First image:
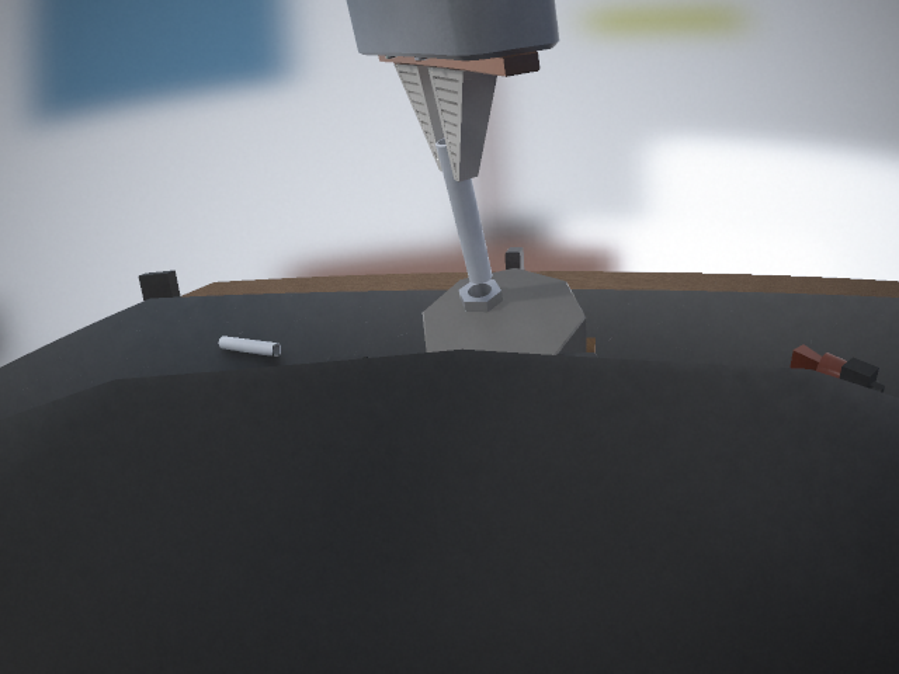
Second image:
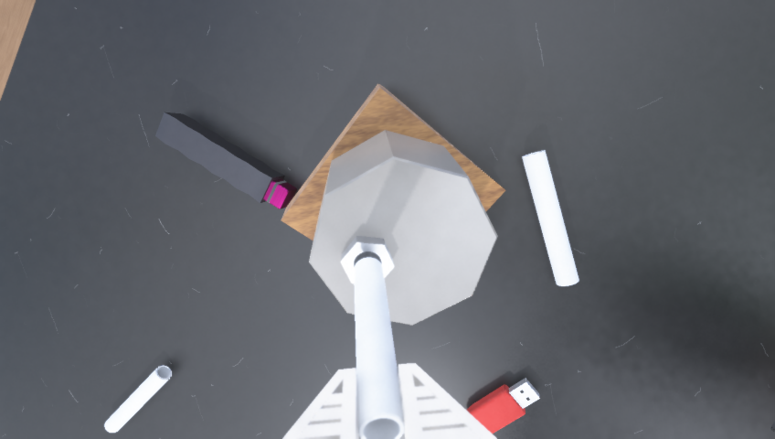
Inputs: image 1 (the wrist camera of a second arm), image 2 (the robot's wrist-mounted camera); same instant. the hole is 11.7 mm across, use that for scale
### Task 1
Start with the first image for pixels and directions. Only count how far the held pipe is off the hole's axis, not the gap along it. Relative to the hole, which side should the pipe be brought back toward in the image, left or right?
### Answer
Left
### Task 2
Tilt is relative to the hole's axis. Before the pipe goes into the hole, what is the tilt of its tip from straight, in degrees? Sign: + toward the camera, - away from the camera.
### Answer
-2°
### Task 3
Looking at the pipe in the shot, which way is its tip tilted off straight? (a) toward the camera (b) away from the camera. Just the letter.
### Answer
b
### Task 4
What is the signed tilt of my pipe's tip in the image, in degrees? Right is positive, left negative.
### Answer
2°
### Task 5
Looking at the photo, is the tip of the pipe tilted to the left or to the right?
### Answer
To the right.
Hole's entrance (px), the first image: [479, 290]
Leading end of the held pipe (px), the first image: [480, 276]
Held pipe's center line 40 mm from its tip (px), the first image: [463, 202]
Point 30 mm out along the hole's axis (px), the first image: [469, 236]
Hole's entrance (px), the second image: [367, 264]
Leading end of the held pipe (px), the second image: [368, 269]
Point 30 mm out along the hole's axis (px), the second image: [370, 309]
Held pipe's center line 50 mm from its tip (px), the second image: [376, 369]
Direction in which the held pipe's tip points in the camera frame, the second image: [-0.09, -0.44, 0.89]
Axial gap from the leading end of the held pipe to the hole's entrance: 0.72 cm
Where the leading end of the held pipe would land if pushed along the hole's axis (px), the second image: [367, 260]
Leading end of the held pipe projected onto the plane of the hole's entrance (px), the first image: [482, 289]
